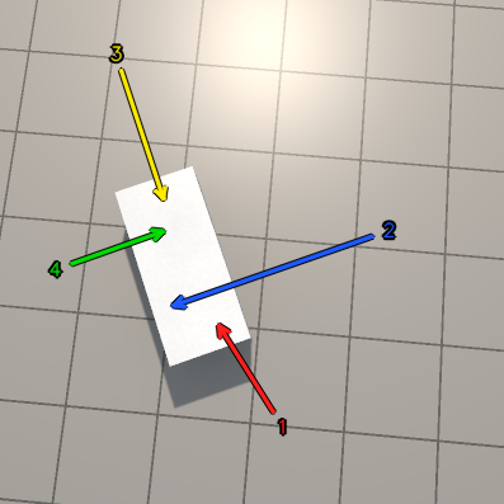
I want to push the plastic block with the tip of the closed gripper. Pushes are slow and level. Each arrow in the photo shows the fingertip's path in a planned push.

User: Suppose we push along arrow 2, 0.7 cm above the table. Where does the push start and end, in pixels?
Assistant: From (372, 236) to (173, 305)

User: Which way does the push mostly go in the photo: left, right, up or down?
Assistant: left

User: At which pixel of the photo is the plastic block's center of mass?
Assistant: (185, 267)

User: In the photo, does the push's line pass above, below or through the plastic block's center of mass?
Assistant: Below it

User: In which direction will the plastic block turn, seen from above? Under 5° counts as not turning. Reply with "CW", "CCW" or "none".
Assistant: CW
